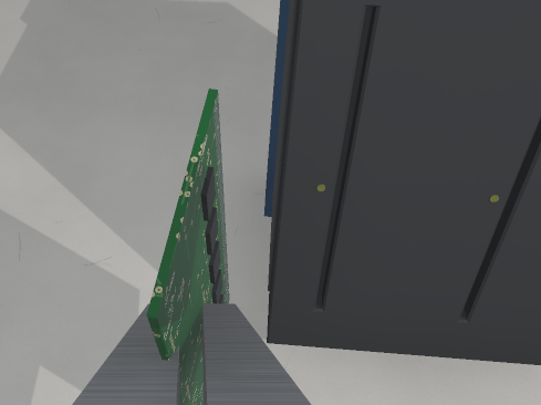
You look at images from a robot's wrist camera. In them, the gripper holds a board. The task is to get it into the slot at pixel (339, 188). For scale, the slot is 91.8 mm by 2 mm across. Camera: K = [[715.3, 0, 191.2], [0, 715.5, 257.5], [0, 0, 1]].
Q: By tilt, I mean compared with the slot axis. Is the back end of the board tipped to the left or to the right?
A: left
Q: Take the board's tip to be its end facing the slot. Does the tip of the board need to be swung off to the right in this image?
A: No.
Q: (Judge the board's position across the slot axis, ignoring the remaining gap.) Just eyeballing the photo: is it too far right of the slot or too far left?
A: It's too far left.
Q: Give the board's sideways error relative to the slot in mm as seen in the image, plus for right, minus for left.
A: -27.0 mm
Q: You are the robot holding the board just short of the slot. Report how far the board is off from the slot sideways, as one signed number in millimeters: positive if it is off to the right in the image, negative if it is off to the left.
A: -27.0 mm
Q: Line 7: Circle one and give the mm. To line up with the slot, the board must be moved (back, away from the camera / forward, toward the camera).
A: Back, away from the camera, 3.0 mm
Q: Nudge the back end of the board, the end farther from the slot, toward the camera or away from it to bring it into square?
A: Toward the camera
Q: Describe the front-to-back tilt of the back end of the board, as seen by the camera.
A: Leaning away from the camera
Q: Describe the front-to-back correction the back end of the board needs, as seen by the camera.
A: Leaning toward the camera
